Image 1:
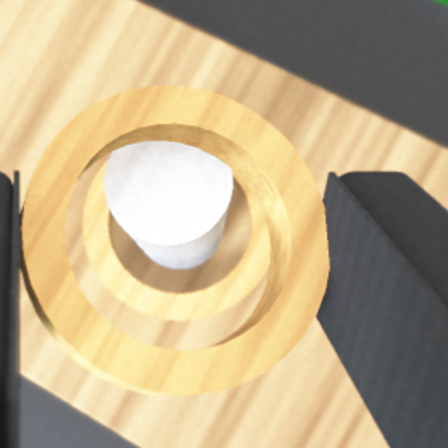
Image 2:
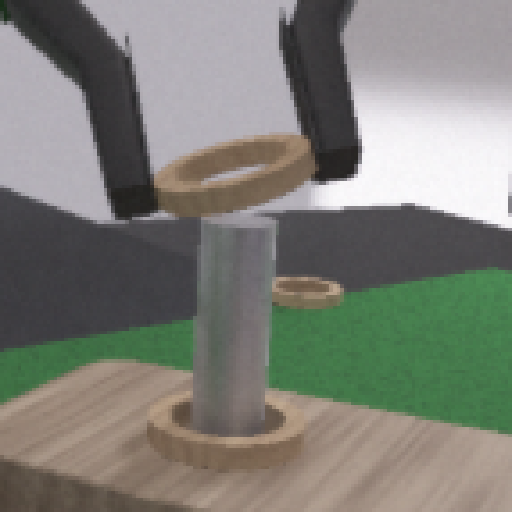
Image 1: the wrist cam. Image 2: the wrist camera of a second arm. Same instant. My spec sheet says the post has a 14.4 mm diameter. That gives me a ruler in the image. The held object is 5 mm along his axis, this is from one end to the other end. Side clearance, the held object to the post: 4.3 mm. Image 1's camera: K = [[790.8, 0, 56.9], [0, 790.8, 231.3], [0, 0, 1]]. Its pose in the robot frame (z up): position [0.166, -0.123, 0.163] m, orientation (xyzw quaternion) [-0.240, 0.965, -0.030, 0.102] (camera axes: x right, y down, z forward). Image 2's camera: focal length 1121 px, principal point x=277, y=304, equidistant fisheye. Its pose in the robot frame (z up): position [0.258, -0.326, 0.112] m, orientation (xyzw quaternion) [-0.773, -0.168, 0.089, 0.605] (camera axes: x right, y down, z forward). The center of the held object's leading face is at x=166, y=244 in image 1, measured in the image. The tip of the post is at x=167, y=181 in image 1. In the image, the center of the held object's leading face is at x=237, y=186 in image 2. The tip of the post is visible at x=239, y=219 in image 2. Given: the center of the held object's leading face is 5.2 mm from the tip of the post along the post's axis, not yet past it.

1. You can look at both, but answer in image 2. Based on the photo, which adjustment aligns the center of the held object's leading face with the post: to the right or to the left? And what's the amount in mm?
0.7 mm right
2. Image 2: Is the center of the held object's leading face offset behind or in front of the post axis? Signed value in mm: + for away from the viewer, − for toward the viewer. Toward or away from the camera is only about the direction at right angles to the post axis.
7.6
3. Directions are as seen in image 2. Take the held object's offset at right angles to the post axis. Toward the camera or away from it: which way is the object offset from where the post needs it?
Away
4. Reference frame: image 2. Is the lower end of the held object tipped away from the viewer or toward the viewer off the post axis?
Away
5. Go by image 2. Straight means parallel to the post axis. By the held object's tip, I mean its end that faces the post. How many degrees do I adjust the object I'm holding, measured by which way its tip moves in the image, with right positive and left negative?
-17°
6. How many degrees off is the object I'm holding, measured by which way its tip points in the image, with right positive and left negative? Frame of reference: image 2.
17°
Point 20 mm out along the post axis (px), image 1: x=156, y=143
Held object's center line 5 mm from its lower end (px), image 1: x=179, y=233
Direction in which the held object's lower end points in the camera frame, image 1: [-0.13, 0.22, 0.97]
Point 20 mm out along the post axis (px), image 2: x=245, y=114
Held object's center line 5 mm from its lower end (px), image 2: x=231, y=162
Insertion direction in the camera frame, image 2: [-0.07, 0.97, 0.25]
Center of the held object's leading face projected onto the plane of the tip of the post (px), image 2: x=235, y=212
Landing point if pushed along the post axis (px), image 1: x=168, y=248
